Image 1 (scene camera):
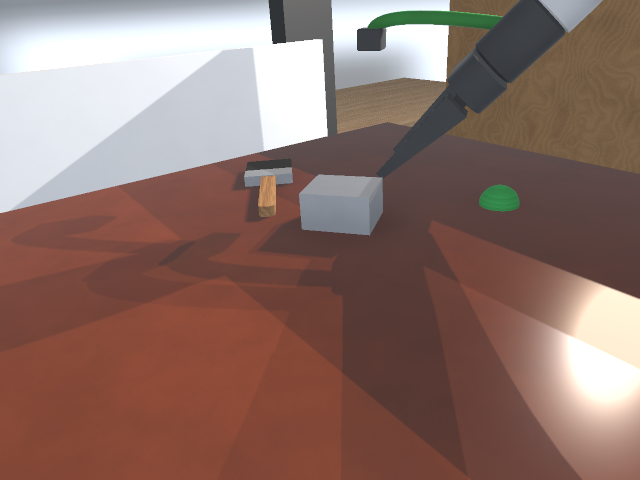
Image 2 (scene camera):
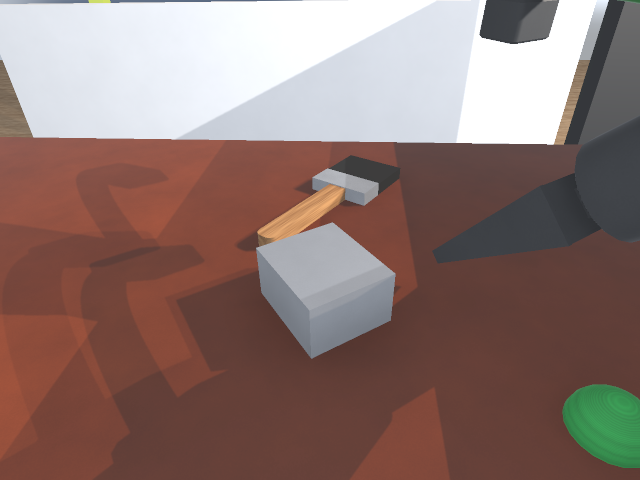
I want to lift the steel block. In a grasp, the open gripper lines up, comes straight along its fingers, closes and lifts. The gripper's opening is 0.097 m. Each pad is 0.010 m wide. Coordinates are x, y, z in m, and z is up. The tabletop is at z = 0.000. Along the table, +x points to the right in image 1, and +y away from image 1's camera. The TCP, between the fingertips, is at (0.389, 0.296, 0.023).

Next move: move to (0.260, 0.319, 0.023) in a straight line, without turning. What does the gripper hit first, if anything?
Nothing
